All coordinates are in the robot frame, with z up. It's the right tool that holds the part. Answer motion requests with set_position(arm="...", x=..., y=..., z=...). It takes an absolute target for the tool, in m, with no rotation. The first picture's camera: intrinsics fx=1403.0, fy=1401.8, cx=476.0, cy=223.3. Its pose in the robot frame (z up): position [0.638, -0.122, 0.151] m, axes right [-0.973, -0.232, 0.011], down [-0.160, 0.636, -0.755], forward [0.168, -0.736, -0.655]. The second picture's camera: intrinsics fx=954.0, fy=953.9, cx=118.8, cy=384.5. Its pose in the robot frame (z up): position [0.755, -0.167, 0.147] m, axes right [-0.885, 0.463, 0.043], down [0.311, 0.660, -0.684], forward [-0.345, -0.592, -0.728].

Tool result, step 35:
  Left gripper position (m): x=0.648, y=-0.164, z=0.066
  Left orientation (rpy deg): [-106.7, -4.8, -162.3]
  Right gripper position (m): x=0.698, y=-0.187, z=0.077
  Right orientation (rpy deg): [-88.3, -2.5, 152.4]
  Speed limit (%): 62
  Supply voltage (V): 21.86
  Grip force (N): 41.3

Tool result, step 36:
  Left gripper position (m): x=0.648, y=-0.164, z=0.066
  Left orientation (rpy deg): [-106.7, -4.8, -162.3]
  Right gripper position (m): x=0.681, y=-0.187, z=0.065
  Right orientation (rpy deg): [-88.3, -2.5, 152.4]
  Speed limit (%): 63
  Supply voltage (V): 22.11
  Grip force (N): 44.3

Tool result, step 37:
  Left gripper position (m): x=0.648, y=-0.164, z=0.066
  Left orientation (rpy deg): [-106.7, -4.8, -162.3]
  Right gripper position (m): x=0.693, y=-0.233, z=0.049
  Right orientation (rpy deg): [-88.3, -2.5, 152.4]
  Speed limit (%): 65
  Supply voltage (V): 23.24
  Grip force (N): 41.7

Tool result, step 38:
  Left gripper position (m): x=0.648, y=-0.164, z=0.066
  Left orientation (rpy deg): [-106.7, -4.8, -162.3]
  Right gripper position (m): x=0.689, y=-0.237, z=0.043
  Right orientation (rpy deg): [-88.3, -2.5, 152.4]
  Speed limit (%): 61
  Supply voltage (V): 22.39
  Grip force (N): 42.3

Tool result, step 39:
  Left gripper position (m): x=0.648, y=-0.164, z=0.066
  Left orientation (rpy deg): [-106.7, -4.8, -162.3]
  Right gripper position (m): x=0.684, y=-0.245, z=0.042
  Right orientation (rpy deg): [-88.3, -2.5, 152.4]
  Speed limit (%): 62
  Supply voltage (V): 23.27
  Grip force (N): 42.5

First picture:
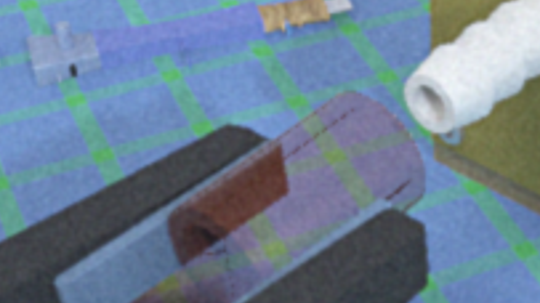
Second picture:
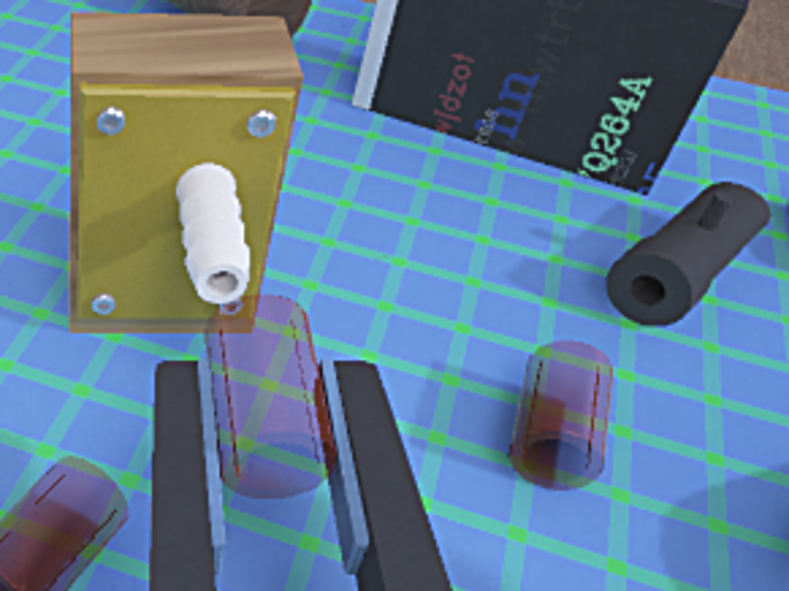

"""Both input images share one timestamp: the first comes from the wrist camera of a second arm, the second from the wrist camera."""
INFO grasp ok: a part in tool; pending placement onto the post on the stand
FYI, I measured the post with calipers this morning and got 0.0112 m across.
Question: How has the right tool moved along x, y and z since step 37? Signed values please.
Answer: x=-0.009, y=-0.012, z=-0.007

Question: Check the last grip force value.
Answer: 42.5 N

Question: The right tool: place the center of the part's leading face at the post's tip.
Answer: set_position(arm="right", x=0.681, y=-0.259, z=0.039)
